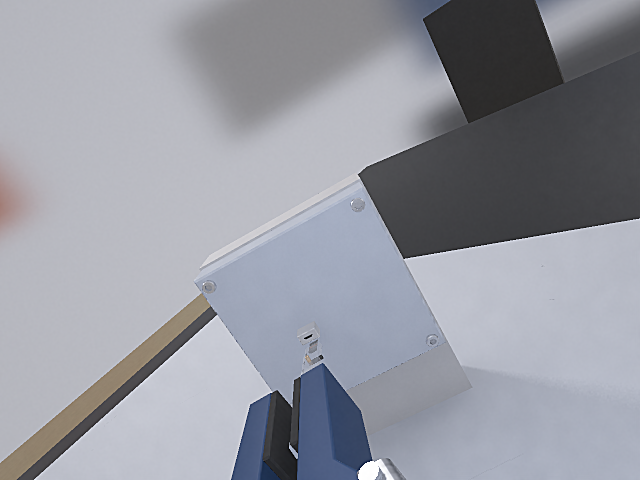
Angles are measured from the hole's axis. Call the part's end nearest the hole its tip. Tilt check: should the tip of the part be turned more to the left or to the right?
left

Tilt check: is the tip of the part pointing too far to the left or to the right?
right

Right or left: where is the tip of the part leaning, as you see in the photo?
right

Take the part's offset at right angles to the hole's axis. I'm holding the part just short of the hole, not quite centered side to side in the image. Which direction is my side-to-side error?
Rightward.

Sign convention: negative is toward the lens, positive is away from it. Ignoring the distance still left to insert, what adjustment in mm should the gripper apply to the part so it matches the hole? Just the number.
-2.4

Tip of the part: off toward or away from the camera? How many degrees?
Away, 7°
